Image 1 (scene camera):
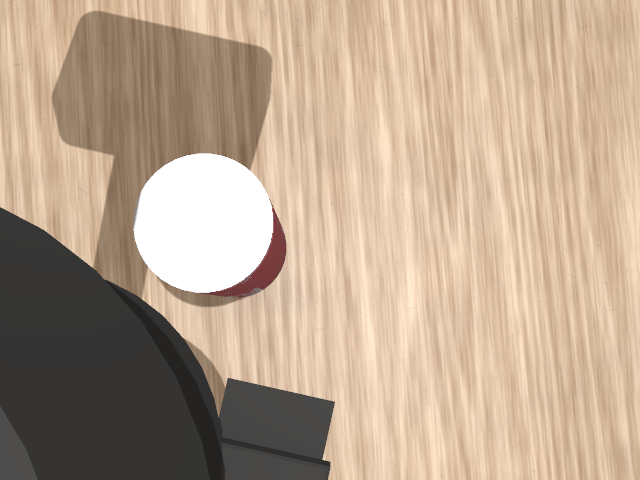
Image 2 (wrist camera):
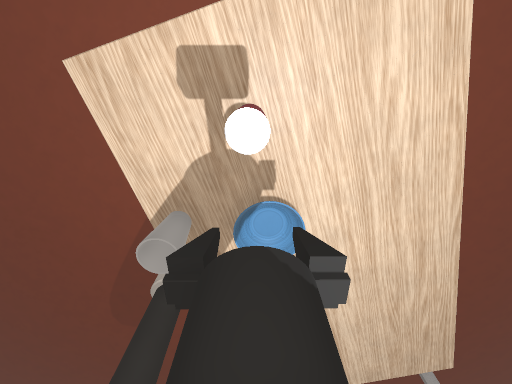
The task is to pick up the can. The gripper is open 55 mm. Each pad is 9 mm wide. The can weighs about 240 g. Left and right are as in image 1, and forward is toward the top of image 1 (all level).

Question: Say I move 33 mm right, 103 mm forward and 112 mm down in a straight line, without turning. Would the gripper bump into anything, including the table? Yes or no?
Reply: No
